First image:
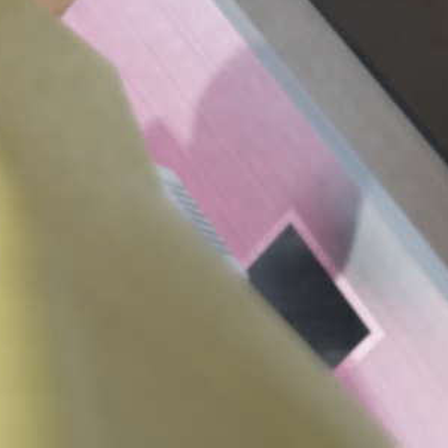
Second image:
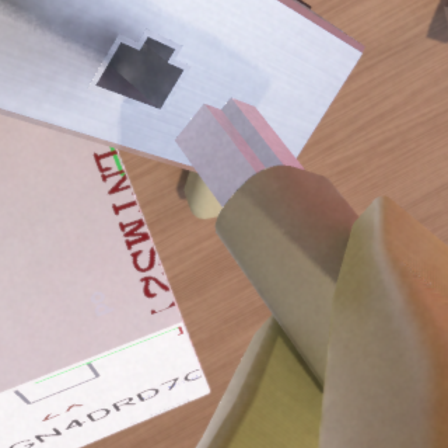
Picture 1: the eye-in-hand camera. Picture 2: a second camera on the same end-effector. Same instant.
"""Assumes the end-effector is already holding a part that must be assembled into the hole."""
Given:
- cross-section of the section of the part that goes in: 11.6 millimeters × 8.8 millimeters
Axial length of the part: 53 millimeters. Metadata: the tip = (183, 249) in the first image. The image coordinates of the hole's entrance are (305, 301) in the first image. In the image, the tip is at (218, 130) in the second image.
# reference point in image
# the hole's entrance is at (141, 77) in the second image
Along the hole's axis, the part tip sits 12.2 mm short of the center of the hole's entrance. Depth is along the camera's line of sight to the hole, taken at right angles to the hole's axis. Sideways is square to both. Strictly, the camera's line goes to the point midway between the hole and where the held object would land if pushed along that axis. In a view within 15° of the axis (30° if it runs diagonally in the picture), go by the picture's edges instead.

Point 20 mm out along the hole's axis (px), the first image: (155, 302)
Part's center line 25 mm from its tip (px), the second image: (314, 259)
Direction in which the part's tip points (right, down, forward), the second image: [-0.59, -0.69, 0.42]
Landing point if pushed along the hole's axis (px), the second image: (169, 88)
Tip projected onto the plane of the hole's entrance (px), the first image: (270, 252)

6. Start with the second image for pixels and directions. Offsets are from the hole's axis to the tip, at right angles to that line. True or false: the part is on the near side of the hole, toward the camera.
False

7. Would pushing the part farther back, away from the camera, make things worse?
Yes

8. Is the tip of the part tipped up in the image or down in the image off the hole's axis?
Up

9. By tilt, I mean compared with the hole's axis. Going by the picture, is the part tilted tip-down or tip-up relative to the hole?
tip-up
